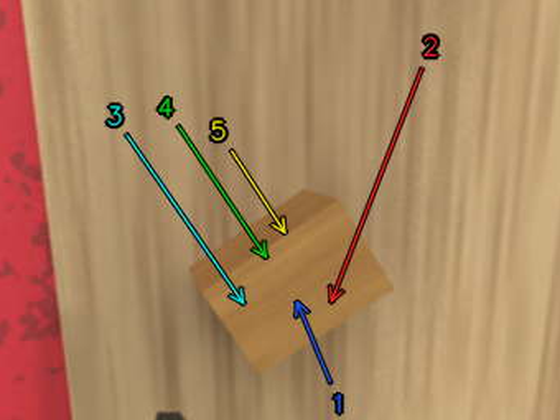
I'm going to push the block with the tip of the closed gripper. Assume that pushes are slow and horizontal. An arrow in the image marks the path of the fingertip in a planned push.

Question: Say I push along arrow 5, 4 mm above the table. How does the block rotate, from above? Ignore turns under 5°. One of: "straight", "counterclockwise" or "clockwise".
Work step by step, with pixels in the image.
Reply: The push goes from (231, 150) to (284, 232).
In the image, it goes mostly down.
The center of mass is at (282, 277). Projected to the push's height, it's at (274, 270).
The push's line passes right of the center of mass.
Pushing down, right of the center of mass, turns it clockwise.
Answer: clockwise
